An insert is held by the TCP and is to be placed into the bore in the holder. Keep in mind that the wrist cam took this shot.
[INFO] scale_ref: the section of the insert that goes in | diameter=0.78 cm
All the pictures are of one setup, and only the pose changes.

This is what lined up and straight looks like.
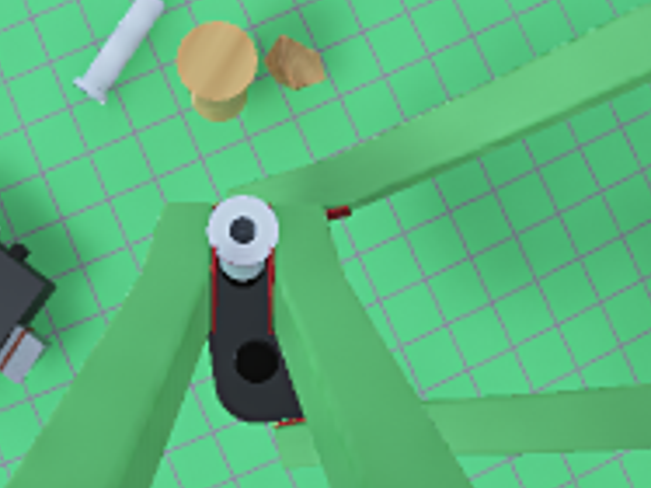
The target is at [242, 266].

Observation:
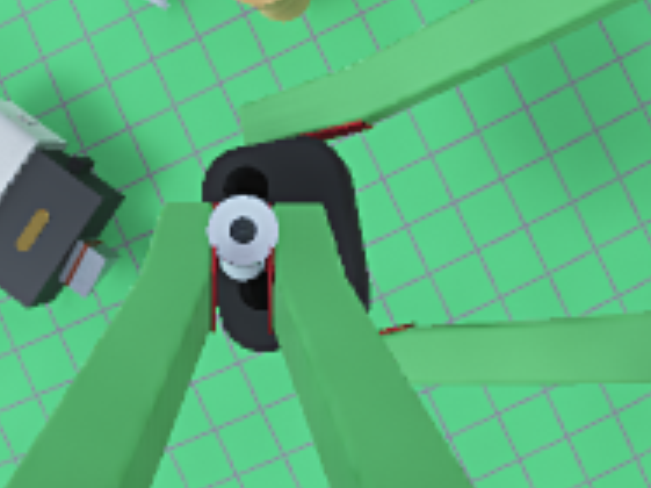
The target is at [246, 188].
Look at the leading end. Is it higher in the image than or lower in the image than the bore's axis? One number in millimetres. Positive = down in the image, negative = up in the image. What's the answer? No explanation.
+12.3
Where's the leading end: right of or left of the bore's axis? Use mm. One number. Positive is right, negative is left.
-0.3
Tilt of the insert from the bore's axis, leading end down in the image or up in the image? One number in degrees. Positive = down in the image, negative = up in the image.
+6.0
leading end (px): [242, 258]

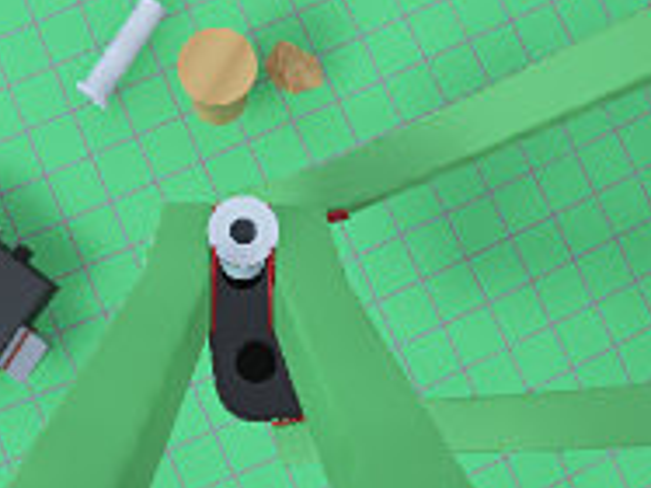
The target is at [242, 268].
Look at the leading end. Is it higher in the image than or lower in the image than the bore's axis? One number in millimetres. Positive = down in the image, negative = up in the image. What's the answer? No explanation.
+0.1
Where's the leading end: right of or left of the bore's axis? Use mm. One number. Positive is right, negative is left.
0.0
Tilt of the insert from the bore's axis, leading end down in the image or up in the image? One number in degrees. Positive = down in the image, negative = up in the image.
-0.3
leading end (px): [242, 257]

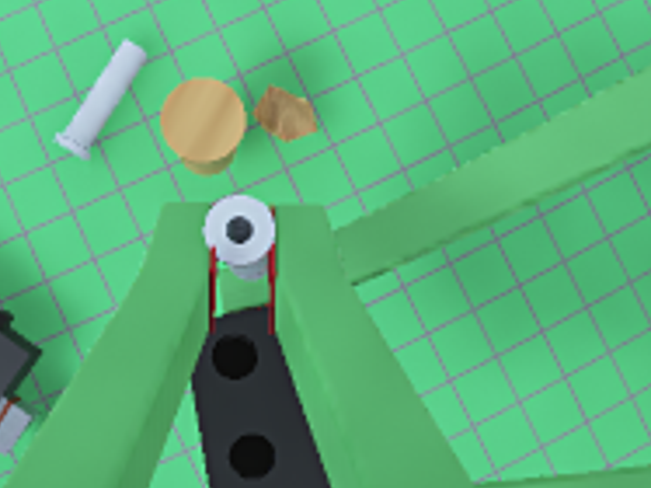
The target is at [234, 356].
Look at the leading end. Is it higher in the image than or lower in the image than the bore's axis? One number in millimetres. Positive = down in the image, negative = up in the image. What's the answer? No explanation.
-17.1
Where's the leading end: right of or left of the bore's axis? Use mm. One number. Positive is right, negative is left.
+2.6
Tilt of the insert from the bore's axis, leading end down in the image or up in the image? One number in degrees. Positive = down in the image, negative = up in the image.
+0.3
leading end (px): [250, 258]

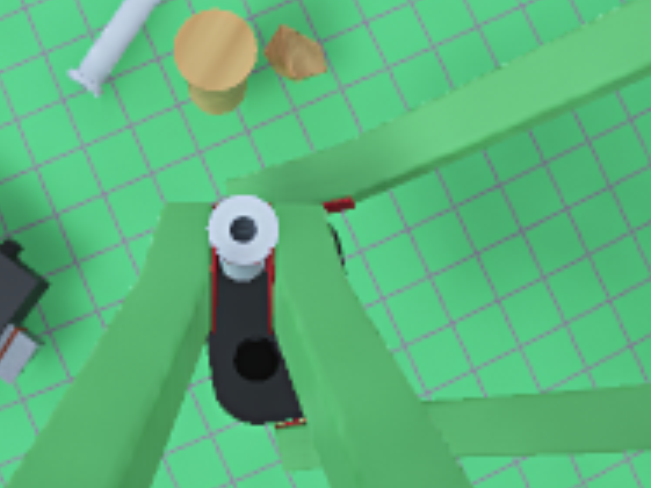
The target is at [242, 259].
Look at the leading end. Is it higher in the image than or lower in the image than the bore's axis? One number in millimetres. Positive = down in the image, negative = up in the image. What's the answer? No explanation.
0.0
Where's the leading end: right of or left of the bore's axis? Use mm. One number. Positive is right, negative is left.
+0.1
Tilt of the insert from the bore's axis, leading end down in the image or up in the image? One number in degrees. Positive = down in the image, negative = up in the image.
+0.3
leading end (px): [242, 258]

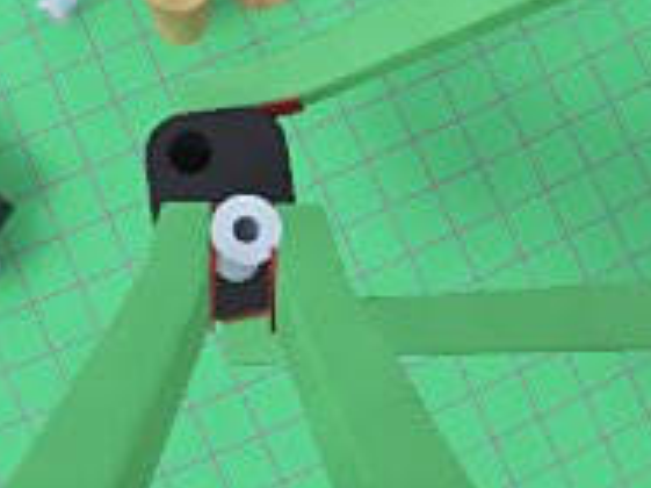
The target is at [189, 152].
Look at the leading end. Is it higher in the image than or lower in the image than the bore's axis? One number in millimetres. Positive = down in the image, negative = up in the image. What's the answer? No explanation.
+19.6
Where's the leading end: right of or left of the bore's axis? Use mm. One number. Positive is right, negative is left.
+8.5
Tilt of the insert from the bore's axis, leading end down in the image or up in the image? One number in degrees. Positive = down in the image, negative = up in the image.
+0.4
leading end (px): [236, 258]

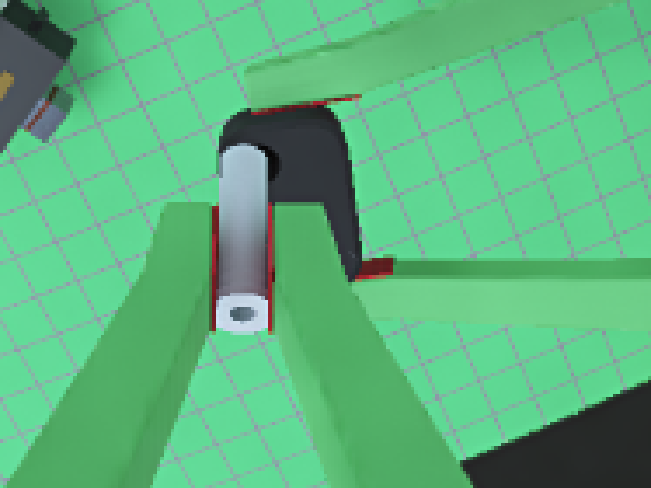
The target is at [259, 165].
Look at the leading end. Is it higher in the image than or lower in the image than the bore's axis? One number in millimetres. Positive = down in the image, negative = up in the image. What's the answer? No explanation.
-8.1
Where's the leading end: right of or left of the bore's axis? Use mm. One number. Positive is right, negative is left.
-3.1
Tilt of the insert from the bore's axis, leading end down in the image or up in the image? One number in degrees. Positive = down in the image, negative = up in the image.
-32.9
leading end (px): [243, 160]
